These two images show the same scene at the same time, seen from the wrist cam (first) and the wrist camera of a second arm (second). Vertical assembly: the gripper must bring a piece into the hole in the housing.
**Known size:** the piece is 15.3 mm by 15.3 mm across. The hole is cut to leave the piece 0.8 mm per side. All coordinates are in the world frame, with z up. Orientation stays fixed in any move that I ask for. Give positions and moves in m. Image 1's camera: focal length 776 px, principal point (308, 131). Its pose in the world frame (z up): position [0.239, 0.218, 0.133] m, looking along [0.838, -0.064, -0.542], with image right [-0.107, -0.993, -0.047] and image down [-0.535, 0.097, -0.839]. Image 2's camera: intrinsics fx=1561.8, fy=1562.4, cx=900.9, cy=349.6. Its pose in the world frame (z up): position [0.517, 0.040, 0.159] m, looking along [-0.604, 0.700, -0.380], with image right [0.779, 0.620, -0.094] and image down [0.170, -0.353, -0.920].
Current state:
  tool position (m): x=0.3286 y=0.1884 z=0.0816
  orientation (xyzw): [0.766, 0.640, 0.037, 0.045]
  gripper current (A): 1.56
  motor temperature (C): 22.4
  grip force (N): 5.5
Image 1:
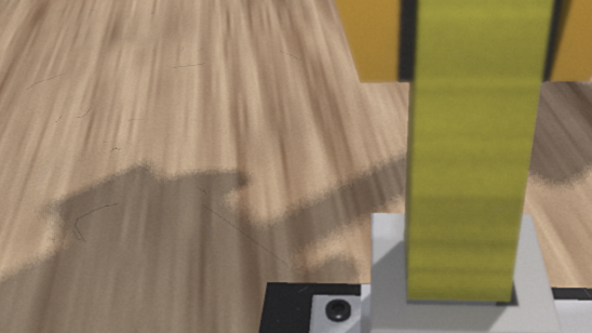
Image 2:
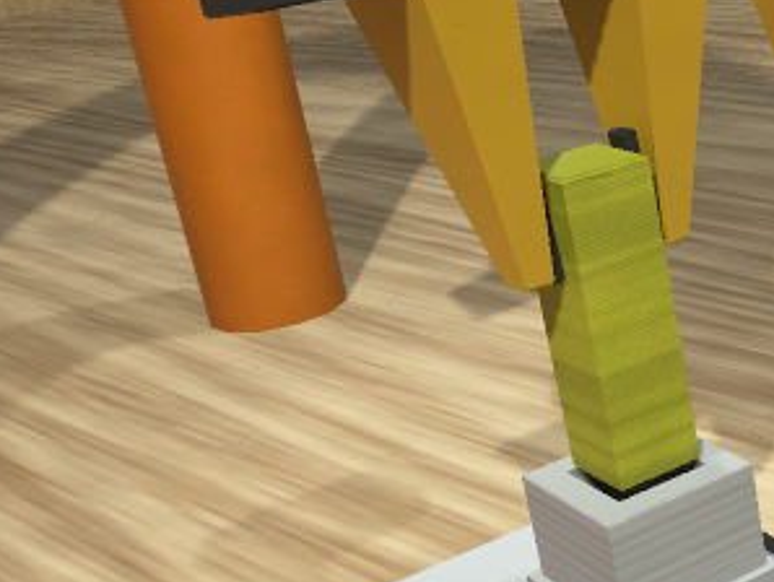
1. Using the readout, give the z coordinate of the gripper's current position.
0.0816 m
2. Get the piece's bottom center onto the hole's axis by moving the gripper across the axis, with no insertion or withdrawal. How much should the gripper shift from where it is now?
x=0.0004 y=-0.0008 z=0.0000
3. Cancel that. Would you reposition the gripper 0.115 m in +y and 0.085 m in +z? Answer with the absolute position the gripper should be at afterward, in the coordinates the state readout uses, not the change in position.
x=0.3286 y=0.3034 z=0.1666
